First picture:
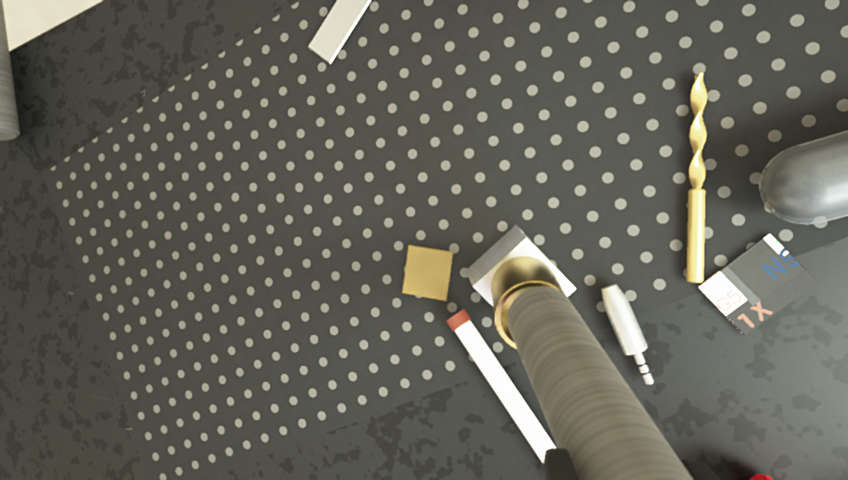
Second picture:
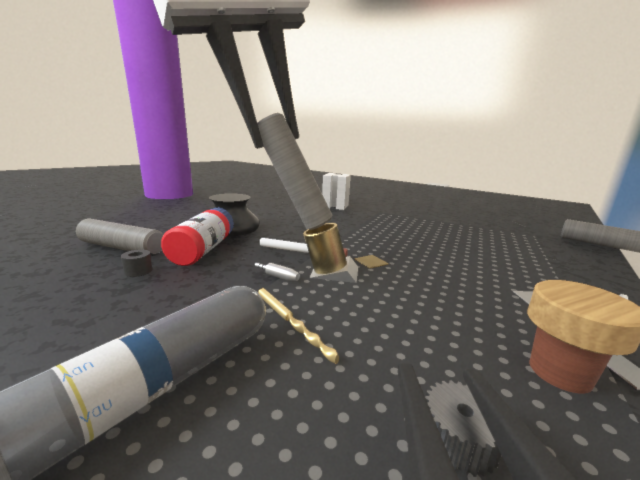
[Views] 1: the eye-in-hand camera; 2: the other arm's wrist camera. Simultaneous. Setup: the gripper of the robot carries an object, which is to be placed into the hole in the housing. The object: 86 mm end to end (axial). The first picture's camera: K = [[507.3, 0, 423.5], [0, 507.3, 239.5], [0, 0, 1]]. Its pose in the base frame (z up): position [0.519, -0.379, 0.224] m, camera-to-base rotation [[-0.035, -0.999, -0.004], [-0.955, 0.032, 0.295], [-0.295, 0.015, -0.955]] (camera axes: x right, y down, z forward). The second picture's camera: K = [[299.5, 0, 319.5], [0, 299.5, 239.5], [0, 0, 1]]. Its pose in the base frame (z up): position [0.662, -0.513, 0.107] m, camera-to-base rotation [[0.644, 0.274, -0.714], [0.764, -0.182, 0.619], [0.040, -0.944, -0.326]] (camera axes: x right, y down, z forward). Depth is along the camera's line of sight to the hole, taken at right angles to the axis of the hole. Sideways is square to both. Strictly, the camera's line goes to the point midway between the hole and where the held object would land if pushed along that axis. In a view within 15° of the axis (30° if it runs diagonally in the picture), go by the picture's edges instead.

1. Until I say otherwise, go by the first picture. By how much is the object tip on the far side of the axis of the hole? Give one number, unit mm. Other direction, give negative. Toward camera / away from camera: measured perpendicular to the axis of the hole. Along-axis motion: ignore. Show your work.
The first picture: tip at [538, 313], hole at [534, 318]
The second picture: tip at [320, 223], hole at [320, 228]
Let g be the gap along the axis, d the offset away from the first picture's camera, and s the offset to the right in the first picture
s ≈ 1.8 mm
In the first picture it looks -1.2 mm out along the axis: 0.4 g + 0.92 d - 0.01 s = -1.2
In the second picture it looks 3.7 mm out along the axis: 0.97 g + 0.14 d - 0.18 s = 3.7
Solving: g = 4.6 mm, d = -3.3 mm
=> -3.3
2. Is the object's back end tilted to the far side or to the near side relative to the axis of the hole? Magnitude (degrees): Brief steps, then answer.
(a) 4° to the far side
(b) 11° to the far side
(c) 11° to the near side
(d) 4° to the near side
If it were straight, the object would be seen about 23° from end-on
It's seen about 34° from end-on
Its back end leans 34 - 23 = 11° to the far side, so its tip points to the near side
=> b
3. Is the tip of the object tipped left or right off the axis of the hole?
left
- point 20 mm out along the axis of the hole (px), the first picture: [541, 342]
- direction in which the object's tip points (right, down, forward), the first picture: [-0.06, -0.37, 0.93]
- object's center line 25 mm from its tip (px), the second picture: [306, 195]
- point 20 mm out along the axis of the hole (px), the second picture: [313, 205]
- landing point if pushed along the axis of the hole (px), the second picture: [322, 229]
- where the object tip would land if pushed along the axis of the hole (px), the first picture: [536, 308]
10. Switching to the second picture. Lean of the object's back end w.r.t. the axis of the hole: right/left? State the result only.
left
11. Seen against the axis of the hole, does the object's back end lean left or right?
left
